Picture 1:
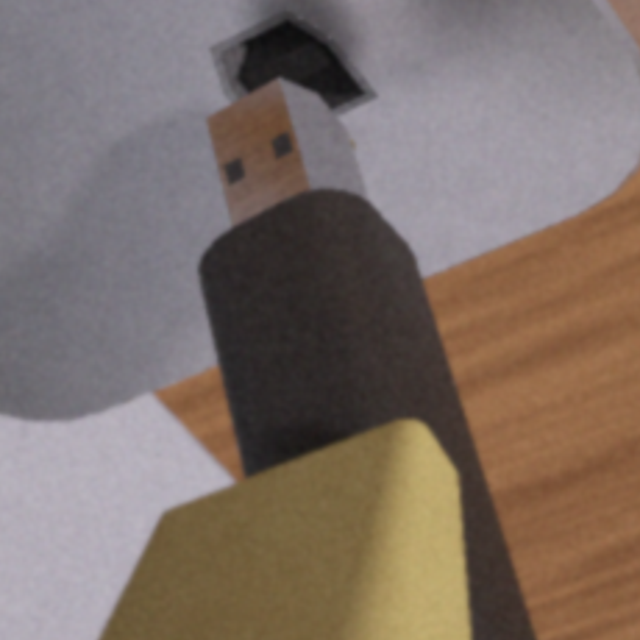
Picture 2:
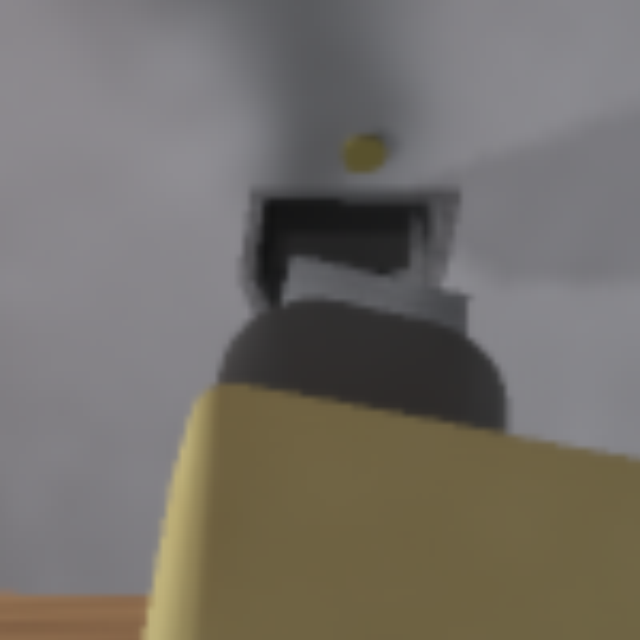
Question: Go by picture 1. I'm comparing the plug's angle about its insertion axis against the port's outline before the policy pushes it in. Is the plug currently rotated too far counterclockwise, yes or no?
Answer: No.

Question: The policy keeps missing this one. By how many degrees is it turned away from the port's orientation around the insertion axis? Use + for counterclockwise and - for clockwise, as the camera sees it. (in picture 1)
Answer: -7°

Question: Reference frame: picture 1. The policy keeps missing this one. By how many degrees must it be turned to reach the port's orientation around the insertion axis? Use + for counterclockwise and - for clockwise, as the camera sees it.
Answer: 7°

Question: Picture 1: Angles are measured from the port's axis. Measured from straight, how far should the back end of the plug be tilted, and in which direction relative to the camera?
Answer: 3°, toward the camera

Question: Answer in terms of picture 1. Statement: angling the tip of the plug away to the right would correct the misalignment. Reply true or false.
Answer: true

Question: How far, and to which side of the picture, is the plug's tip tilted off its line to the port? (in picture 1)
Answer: 25° to the left
